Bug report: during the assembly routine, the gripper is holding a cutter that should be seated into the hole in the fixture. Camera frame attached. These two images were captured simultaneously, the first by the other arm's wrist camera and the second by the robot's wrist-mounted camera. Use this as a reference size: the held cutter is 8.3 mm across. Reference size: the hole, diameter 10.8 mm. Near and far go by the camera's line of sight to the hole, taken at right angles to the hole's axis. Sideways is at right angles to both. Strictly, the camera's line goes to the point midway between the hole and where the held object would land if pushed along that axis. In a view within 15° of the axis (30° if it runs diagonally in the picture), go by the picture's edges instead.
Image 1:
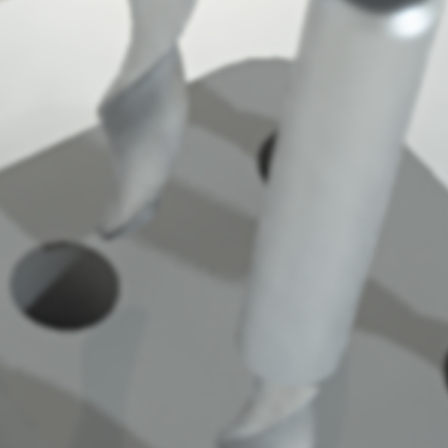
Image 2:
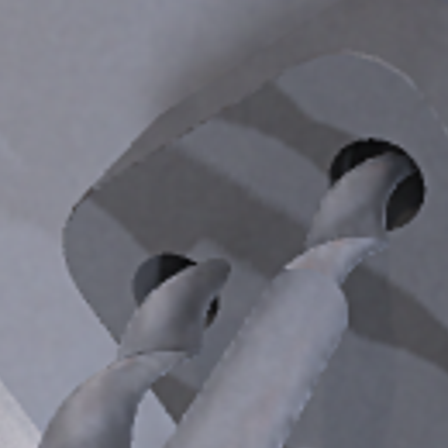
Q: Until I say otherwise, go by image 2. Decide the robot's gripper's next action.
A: Shift the cutter 2 mm to the left and 7 mm away from the viewer. Then slide it straight in.
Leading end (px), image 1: (129, 214)
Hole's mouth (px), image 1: (65, 285)
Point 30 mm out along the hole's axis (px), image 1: (83, 82)
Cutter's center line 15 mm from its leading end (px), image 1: (141, 113)
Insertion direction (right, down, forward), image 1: [0.00, 0.62, 0.79]
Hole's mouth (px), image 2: (175, 295)
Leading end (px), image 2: (205, 282)
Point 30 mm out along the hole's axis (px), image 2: (76, 428)
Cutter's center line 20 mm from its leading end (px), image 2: (140, 369)
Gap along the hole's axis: 5 mm
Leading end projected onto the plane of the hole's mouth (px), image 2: (219, 261)
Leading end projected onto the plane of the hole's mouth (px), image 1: (125, 246)
